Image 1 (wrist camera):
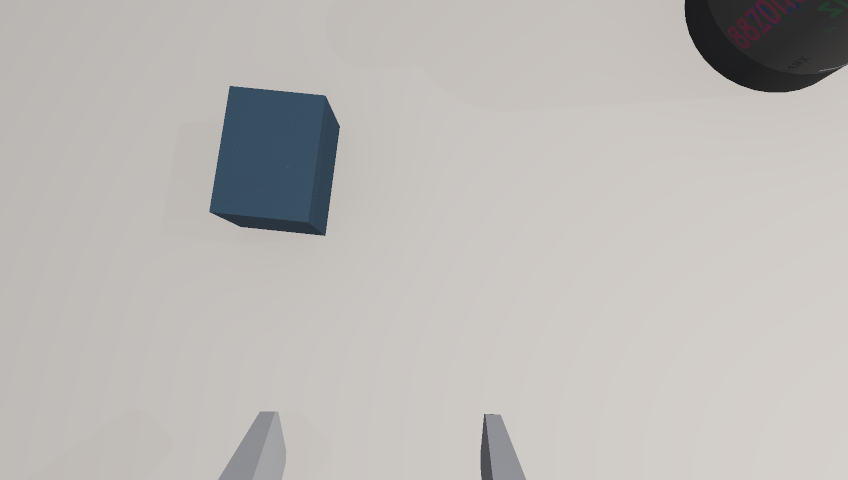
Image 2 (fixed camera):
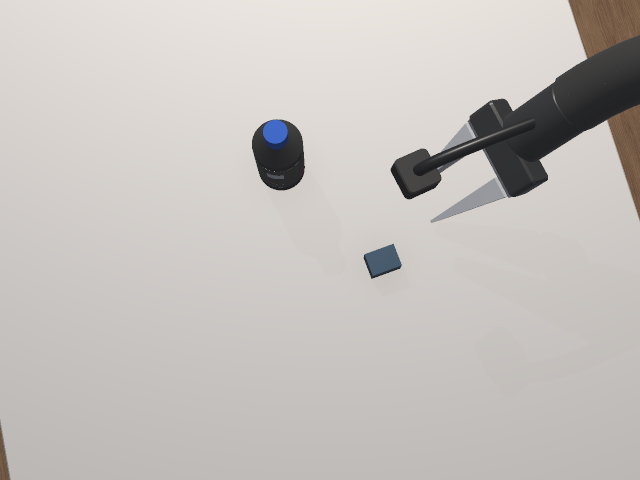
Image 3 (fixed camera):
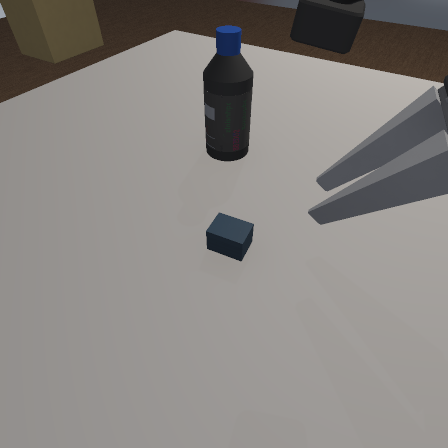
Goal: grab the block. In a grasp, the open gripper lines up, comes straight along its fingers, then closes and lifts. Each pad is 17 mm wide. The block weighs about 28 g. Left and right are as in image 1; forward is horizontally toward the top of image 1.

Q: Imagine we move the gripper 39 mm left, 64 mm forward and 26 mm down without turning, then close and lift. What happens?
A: It's held firmly, and lifts cleanly.

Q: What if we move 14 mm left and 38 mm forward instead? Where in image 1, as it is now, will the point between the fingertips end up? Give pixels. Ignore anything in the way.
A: (324, 266)

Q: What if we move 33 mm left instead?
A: (237, 433)
